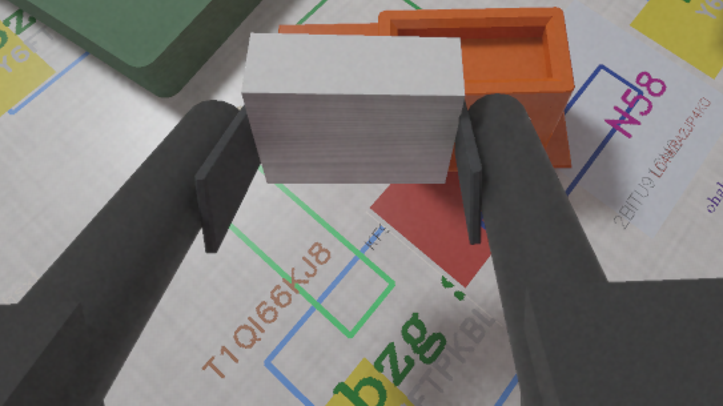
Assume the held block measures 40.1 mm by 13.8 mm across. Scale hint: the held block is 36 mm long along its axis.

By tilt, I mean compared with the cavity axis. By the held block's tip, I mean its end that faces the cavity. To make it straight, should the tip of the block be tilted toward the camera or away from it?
The tip should be tilted 9° away from the camera.

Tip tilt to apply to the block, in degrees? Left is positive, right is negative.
-4°

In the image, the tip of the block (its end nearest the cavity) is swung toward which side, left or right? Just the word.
left

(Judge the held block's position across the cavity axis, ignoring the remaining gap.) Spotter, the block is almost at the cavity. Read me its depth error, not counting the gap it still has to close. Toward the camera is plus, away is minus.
+37.8 mm

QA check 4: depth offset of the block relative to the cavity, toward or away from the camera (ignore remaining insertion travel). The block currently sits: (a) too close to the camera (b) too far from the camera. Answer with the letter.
a

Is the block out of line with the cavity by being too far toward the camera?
Yes

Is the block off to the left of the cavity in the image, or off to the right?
It's off to the left.

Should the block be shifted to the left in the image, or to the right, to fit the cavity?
It should be shifted to the right.
